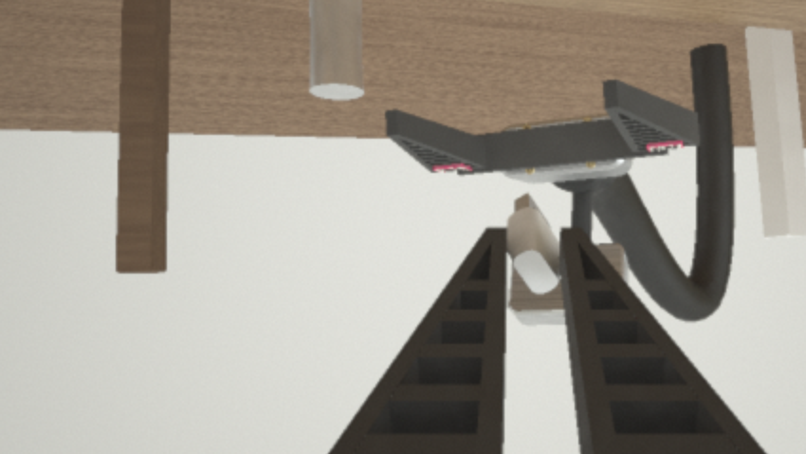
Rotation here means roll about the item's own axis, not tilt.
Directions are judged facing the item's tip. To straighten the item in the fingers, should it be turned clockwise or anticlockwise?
anticlockwise

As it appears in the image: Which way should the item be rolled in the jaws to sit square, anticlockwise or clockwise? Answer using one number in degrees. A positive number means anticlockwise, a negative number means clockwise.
-32

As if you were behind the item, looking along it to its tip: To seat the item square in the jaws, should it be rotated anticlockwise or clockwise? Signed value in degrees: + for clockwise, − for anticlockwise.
32
